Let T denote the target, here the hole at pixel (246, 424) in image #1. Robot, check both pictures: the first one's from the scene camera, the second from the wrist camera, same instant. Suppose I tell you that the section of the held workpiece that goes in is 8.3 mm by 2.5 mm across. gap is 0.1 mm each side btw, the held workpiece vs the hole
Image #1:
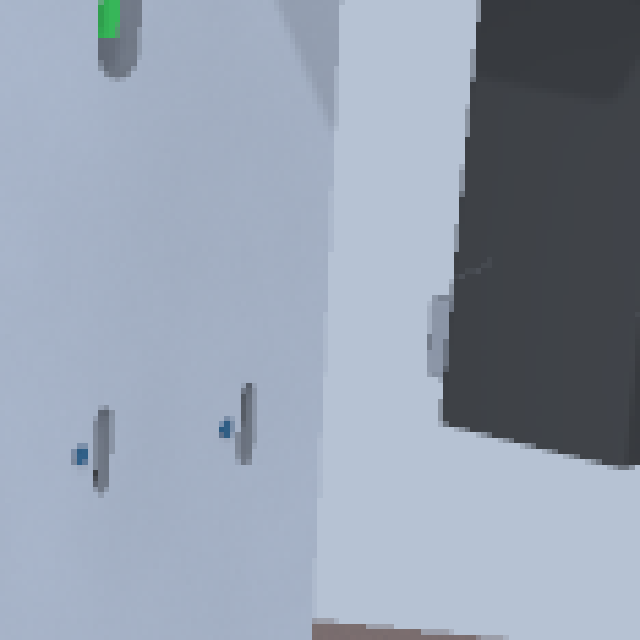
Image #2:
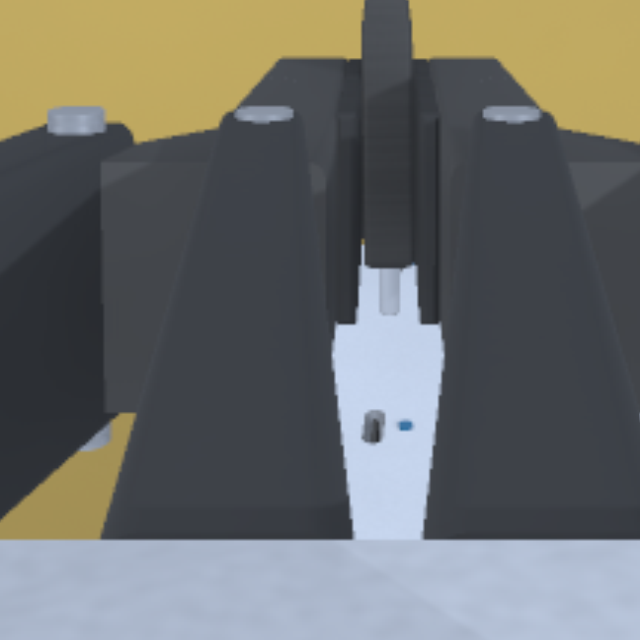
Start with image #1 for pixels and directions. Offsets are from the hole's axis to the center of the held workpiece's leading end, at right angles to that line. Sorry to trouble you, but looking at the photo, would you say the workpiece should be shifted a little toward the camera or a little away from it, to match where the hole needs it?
away

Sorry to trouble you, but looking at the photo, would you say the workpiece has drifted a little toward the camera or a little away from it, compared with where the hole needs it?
toward

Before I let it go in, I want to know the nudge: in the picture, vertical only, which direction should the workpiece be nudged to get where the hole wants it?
Down
